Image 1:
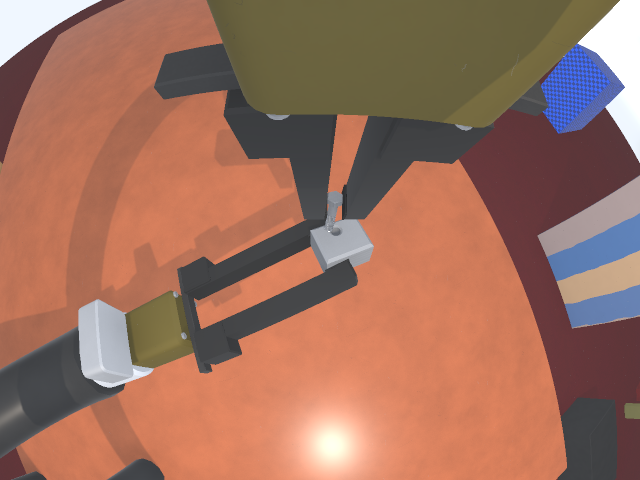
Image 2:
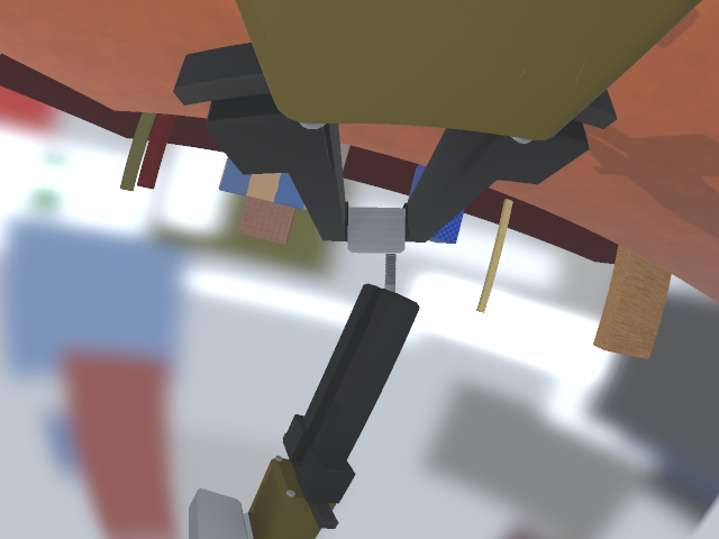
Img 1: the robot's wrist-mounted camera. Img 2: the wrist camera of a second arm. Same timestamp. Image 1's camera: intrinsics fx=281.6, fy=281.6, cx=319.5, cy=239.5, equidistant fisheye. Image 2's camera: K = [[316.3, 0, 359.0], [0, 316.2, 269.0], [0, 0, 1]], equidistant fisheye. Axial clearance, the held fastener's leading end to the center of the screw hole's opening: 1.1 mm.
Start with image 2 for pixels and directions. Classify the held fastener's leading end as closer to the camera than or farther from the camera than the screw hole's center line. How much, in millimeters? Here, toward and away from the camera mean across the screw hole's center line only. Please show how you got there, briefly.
Image 2: leading end at (391, 254), screw hole at (385, 251)
Image 1: leading end at (328, 228), screw hole at (335, 230)
Let g be the gap along the axis, d the offset away from image 2's camera, and s the offset to the right in image 2
s ≈ 2.9 mm
In image 2 it looks 1.3 mm out along the axis: 1.0 g - 0.05 d = 1.3
In image 1 it looks -4.9 mm across the axis (right is positive): 0.81 d - 0.58 s = -4.9
Solving: g = 1.1 mm, d = -4.0 mm
Answer: Closer, 4.0 mm
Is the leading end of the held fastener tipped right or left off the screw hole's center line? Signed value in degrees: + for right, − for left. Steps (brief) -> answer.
Leading end at (391, 254)
10 mm back along its center line: (390, 272)
If it were straight, that would be at (390, 272)
The difference has a component of 0.0 px left
At about 1.85 px/mm, that's 0.0 / 1.85 = 0.0 mm
Its back end leans asin(0.0 / 10) = 0° that way
Answer: 0
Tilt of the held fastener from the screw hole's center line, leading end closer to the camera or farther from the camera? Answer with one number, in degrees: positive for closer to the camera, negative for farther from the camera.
6
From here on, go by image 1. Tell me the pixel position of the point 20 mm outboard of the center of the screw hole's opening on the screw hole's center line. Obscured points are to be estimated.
(337, 212)
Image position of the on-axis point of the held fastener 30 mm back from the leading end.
(334, 198)
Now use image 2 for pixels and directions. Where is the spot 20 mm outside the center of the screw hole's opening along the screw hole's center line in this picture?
(384, 287)
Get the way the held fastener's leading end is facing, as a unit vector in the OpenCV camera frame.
[0.00, -0.98, -0.21]
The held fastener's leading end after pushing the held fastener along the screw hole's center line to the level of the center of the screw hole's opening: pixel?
(391, 252)
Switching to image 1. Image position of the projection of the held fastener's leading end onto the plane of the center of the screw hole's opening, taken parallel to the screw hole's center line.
(328, 229)
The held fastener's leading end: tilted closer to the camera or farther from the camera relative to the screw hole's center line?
Closer
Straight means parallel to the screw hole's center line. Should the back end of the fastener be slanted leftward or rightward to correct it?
It should be slanted leftward.
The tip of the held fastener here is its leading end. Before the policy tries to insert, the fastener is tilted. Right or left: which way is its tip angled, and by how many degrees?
Left, 5 degrees
